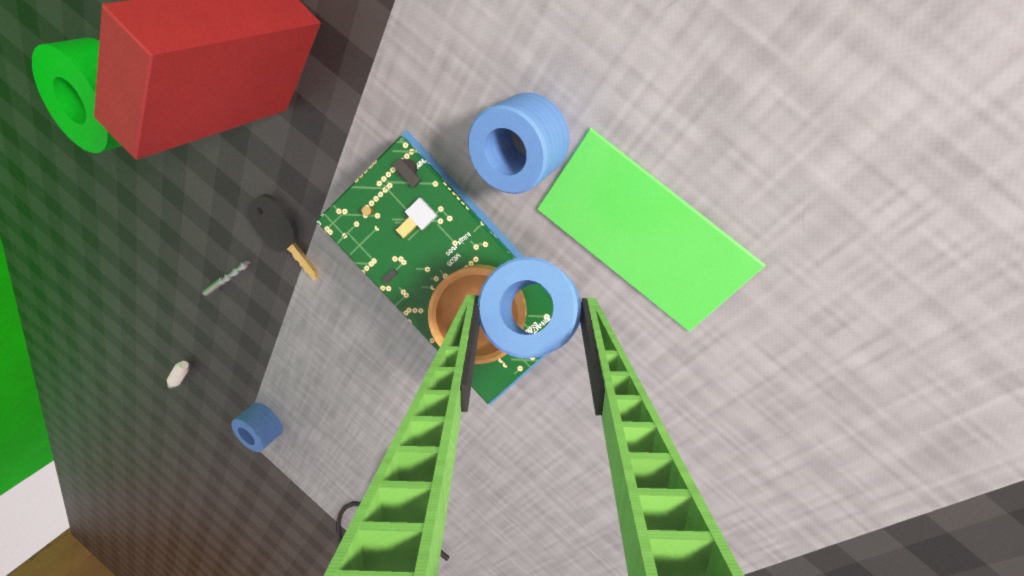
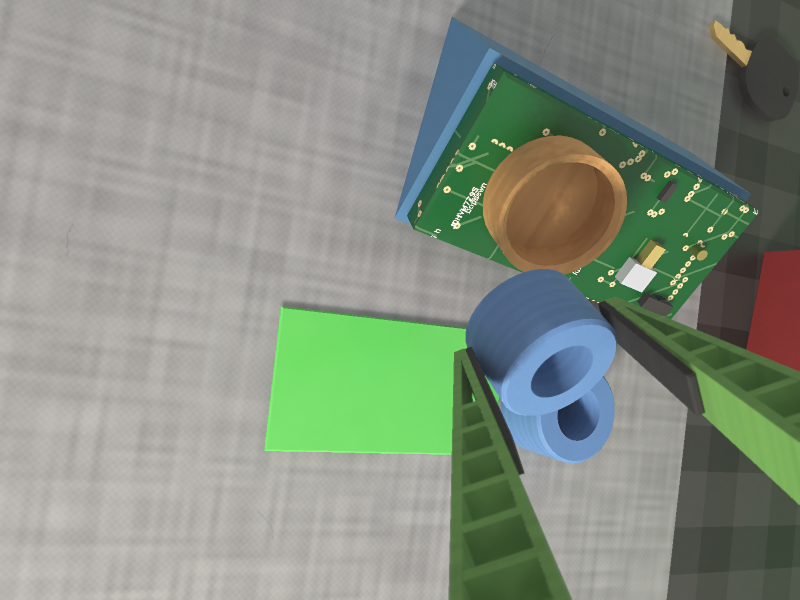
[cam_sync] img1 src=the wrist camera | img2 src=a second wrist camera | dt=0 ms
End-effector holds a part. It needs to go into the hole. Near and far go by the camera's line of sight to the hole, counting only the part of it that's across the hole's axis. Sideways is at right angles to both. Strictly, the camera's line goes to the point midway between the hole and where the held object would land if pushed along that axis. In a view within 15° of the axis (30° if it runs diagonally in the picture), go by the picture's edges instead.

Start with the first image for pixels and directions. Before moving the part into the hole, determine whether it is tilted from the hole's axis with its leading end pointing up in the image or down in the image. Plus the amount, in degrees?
10 degrees down
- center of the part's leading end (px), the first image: (535, 308)
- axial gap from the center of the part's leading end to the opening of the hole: 22 mm
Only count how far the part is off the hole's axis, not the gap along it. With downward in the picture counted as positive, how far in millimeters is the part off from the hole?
-6 mm
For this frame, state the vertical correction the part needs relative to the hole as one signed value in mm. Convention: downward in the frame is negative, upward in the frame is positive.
-6 mm
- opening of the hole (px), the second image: (563, 218)
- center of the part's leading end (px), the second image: (520, 318)
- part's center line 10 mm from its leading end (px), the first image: (530, 308)
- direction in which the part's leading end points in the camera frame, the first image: [0.19, 0.05, 0.98]
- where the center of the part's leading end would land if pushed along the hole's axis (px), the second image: (490, 269)
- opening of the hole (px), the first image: (476, 316)
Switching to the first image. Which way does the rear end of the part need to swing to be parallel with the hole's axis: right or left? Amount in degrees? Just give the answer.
7 degrees right
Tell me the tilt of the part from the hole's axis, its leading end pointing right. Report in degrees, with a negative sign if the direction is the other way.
7
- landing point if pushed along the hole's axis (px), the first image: (537, 298)
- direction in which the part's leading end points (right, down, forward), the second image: [-0.37, -0.62, 0.69]
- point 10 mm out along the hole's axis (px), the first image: (472, 321)
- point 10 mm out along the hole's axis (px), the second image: (579, 237)
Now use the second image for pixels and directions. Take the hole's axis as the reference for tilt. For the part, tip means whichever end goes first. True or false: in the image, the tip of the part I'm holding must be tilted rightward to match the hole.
True
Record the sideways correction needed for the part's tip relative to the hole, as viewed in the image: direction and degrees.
Right, 4°
